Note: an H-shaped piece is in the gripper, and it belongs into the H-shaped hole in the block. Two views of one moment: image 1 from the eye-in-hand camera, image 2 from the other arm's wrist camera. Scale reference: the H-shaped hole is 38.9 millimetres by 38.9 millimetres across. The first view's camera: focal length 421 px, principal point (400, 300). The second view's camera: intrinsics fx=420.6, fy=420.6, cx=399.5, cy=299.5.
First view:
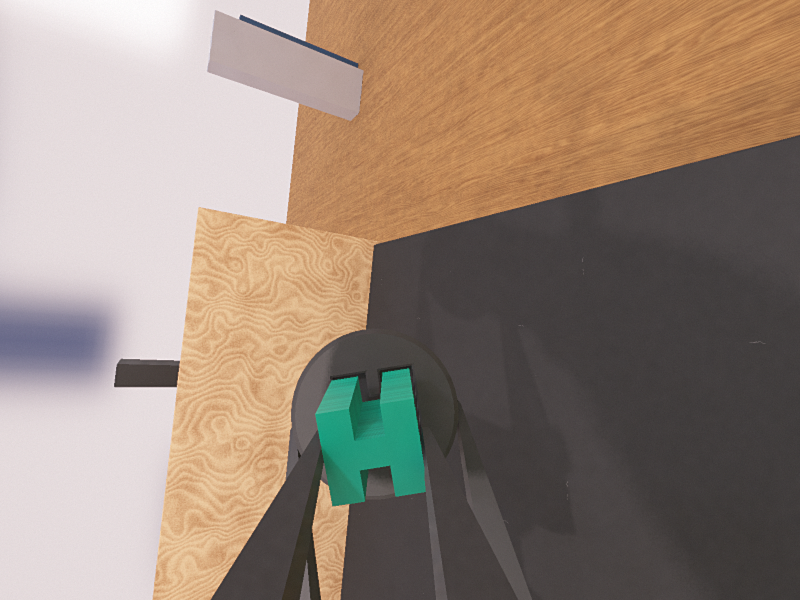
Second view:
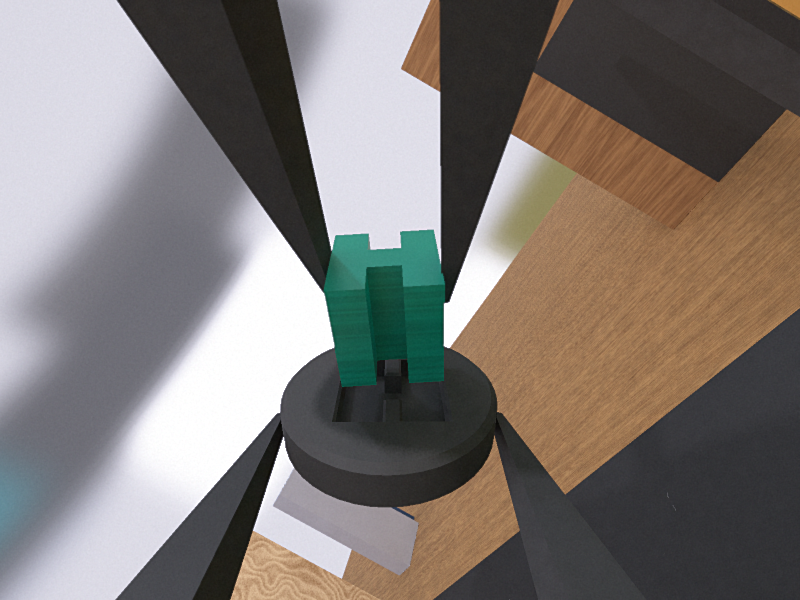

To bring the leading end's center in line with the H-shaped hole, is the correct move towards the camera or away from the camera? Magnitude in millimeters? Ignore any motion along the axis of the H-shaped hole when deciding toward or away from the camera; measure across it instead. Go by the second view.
towards, 2 mm

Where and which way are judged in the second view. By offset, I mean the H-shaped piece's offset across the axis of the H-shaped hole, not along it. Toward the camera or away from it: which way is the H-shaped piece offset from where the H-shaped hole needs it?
Away

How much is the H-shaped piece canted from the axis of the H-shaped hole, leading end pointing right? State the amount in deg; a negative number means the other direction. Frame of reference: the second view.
3
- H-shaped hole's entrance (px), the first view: (378, 412)
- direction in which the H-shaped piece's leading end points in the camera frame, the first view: [-0.02, -0.10, 0.99]
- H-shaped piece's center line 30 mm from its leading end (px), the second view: (386, 282)
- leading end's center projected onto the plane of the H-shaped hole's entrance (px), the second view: (392, 381)
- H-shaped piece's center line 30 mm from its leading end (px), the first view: (373, 441)
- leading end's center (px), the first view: (376, 411)
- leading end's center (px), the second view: (392, 349)
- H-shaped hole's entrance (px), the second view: (392, 385)
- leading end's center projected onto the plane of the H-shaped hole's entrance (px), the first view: (377, 407)

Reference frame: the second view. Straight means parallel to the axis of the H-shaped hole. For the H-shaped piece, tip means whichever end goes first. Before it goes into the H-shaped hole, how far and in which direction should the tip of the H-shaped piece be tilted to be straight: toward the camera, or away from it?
11° toward the camera
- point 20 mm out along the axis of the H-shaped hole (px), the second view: (392, 339)
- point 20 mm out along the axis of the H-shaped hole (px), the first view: (377, 419)

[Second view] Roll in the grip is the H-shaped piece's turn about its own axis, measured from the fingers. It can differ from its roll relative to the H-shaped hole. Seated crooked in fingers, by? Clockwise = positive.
-10°

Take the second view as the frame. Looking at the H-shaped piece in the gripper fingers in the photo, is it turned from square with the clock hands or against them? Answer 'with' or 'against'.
against

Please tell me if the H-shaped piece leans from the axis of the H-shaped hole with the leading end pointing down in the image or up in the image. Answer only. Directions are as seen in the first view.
up
